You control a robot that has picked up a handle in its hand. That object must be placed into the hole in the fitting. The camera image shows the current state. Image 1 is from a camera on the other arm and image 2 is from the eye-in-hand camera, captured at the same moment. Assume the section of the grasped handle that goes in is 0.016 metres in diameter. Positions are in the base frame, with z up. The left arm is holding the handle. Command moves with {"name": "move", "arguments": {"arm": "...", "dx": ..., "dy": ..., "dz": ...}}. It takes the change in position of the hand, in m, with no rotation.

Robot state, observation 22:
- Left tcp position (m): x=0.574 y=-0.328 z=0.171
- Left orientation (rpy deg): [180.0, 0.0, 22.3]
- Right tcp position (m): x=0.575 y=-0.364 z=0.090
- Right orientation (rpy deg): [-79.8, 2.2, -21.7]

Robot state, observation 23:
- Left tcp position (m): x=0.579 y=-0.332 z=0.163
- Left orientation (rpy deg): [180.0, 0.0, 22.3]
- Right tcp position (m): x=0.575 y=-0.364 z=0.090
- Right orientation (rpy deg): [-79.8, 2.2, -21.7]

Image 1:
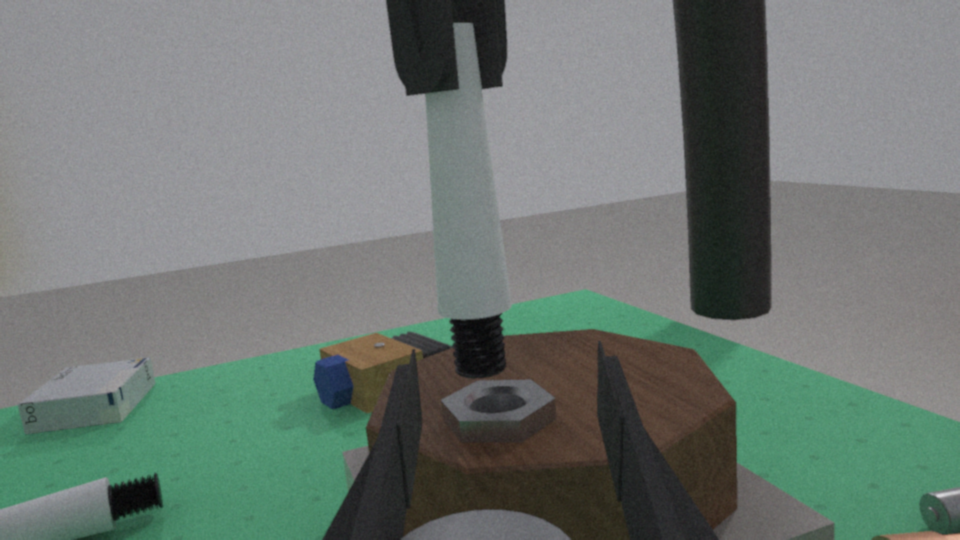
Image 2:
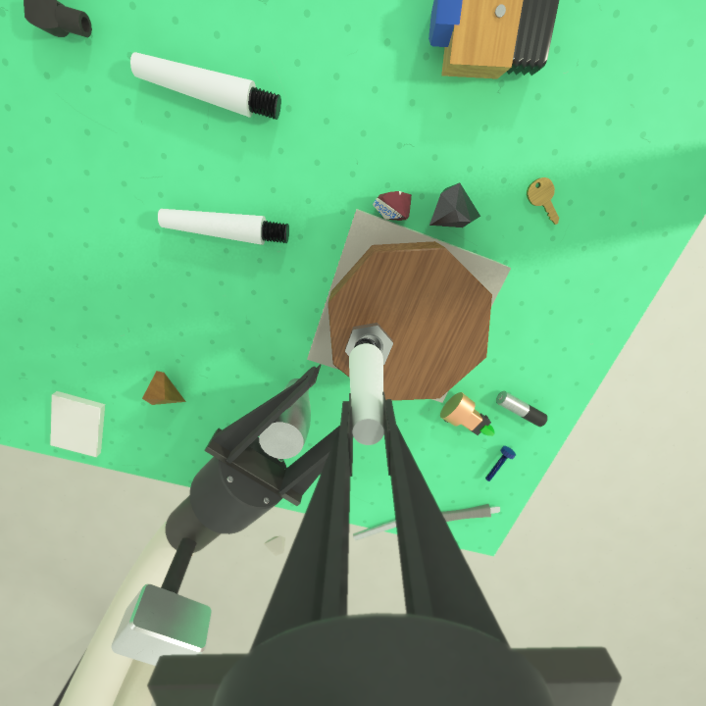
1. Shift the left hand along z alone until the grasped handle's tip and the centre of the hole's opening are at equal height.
{"name": "move", "arguments": {"arm": "left", "dx": 0.000, "dy": 0.000, "dz": -0.009}}

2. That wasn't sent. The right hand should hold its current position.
{"name": "move", "arguments": {"arm": "right", "dx": 0.000, "dy": 0.000, "dz": 0.000}}
